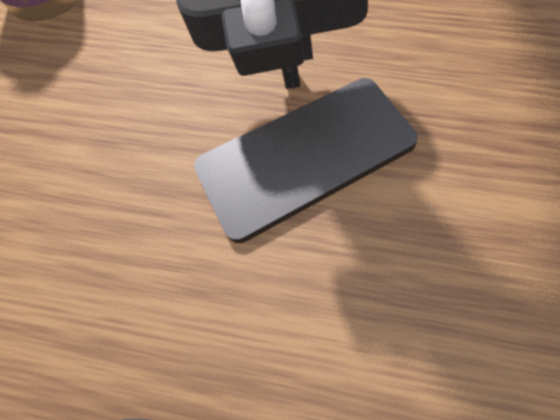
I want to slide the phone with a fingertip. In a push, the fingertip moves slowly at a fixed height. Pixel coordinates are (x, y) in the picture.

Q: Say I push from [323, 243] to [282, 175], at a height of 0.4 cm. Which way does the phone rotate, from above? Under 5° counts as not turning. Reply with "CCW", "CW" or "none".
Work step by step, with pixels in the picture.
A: In the picture, it goes mostly up.
The center of mass is at [307, 153].
The push's line passes left of the center of mass.
Pushing up, left of the center of mass, turns it clockwise.
Answer: CW
